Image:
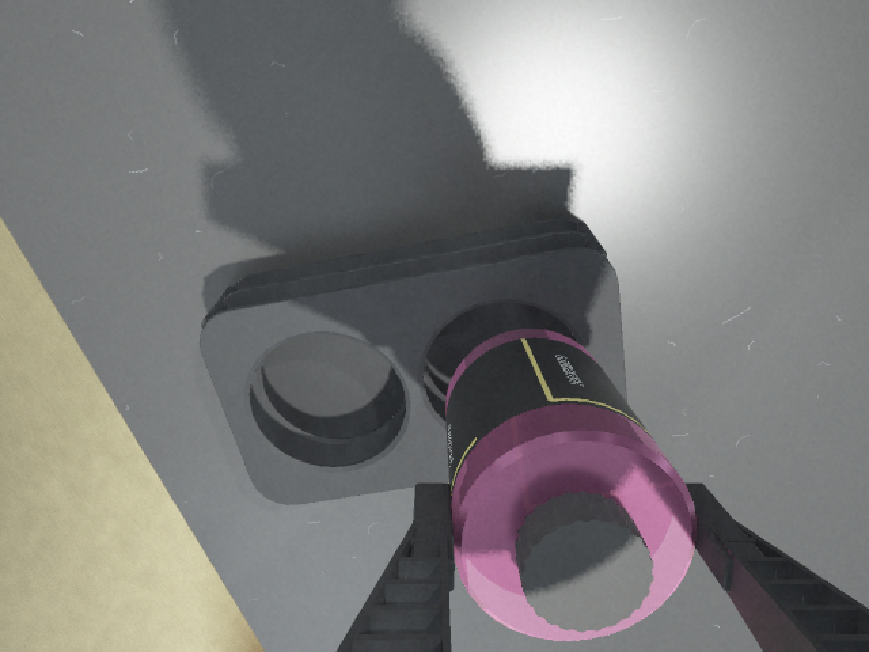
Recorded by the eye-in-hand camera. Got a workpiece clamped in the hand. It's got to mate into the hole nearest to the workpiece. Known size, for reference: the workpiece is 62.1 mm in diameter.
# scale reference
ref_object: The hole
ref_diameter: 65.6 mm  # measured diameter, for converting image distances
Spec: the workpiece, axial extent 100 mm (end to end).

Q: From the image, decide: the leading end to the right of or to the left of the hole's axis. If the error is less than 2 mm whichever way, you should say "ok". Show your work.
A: Leading end at (526, 404), hole at (503, 377)
Gap along the axis ≈ 19.1 mm
Pushed straight in, it lands at (520, 379)
Its miss has a component of 16.1 px right
Scale that way ≈ 2.46 px/mm
Offset = 16.1 / 2.46 = 6.5 mm
Answer: Right

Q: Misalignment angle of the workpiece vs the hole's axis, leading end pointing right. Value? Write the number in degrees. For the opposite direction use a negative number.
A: -3

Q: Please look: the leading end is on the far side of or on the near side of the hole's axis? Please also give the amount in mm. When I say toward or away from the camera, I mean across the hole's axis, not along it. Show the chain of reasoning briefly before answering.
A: Leading end at (526, 404), hole at (503, 377)
Gap along the axis ≈ 19.1 mm
Pushed straight in, it lands at (520, 379)
Its miss has a component of 5.5 px to the far side
Scale that way ≈ 2.11 px/mm
Offset = 5.5 / 2.11 = 2.6 mm
Answer: Far side, 2.6 mm

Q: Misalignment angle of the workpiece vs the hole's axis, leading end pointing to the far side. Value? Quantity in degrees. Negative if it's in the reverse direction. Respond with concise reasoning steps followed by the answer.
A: If it were straight, the workpiece would be seen about 34° from end-on
It's seen about 25° from end-on
Its rear end leans 34 - 25 = 9° to the near side, so its leading end points to the far side
Answer: 9
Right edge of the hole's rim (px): (583, 360)
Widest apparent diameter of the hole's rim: 161 px
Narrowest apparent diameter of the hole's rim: 138 px
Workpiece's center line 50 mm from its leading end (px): (549, 470)
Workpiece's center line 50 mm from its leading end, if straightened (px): (546, 491)
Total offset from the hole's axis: 7.1 mm
